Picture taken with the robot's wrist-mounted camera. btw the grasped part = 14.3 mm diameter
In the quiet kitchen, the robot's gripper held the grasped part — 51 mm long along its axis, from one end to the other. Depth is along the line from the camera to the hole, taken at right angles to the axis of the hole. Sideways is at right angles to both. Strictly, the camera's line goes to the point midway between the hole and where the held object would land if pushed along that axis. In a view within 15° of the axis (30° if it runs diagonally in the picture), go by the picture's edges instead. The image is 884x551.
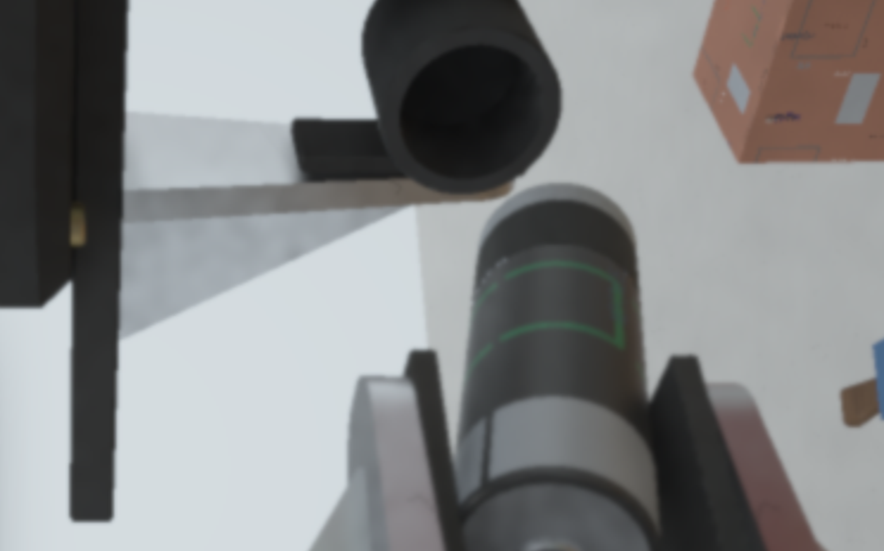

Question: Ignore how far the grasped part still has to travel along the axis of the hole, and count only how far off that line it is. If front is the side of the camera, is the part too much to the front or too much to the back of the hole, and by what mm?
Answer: Too much to the back, 3.9 mm.
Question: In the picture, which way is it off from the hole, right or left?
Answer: right
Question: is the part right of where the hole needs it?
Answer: yes
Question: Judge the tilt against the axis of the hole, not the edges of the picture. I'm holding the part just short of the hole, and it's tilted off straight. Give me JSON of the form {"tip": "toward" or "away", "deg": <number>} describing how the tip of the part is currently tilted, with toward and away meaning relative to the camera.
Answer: {"tip": "away", "deg": 6}
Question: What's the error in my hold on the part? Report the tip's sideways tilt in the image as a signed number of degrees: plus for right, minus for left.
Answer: 10°
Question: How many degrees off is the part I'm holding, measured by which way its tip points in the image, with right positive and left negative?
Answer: 10°
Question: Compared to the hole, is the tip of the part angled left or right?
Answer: Right.
